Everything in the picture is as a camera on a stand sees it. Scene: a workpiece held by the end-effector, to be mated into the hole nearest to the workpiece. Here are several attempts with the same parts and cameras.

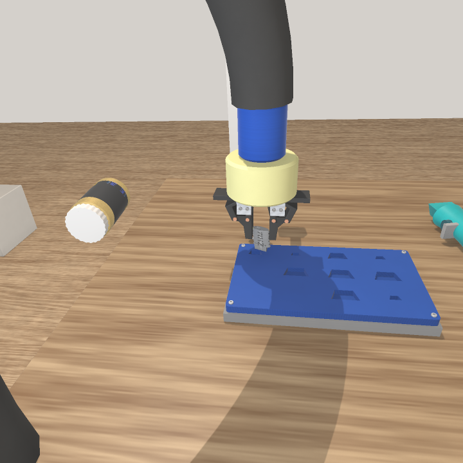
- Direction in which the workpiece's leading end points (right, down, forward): [0.09, 0.84, 0.53]

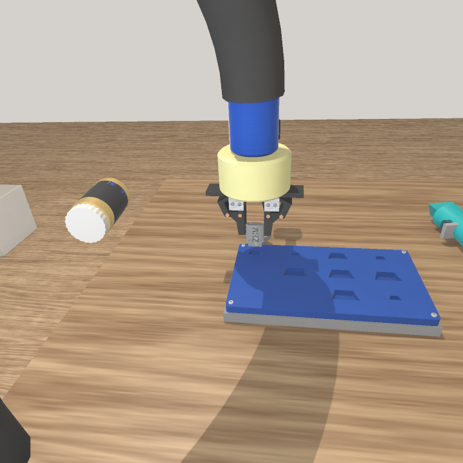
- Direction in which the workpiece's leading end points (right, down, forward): [0.04, 0.86, 0.50]

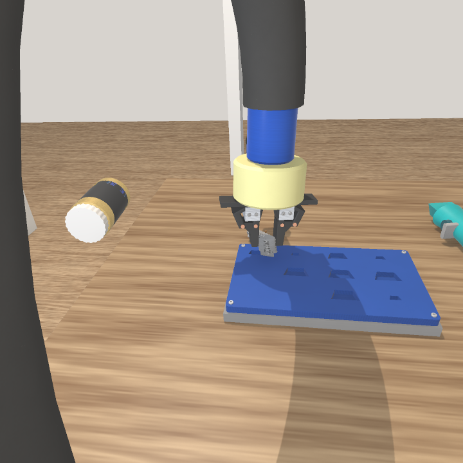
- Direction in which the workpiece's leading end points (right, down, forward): [0.16, 0.71, 0.68]

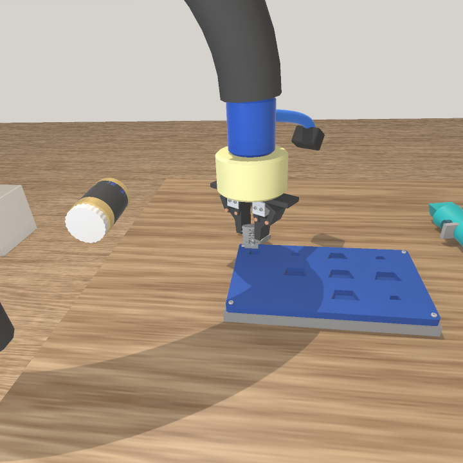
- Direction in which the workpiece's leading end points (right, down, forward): [0.04, 0.86, 0.50]

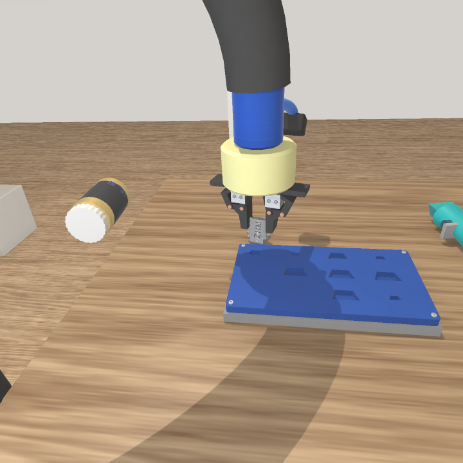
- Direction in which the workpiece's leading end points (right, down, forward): [-0.03, 0.92, 0.38]

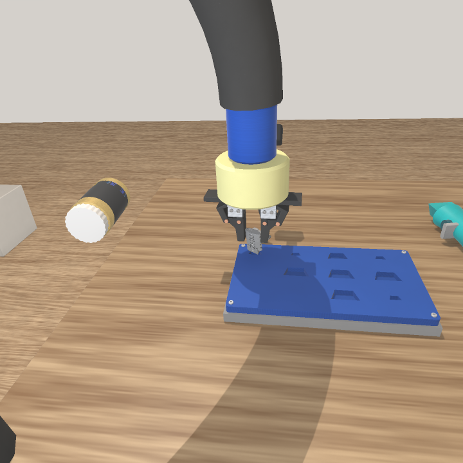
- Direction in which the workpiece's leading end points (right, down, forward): [0.12, 0.81, 0.57]

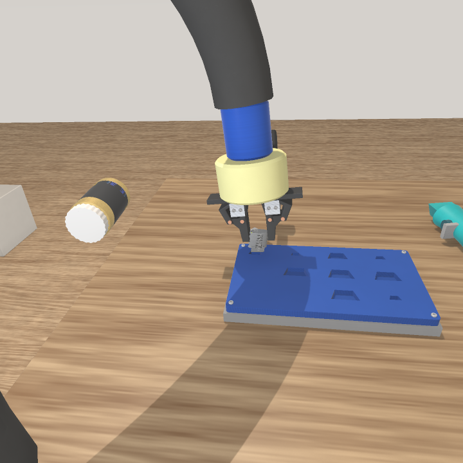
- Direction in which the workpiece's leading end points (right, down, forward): [-0.07, 0.80, 0.60]

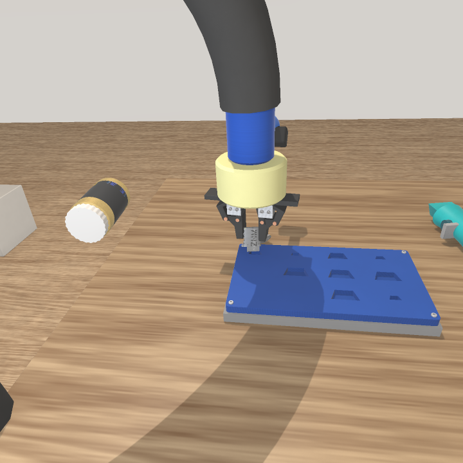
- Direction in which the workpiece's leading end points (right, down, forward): [-0.01, 0.99, 0.17]
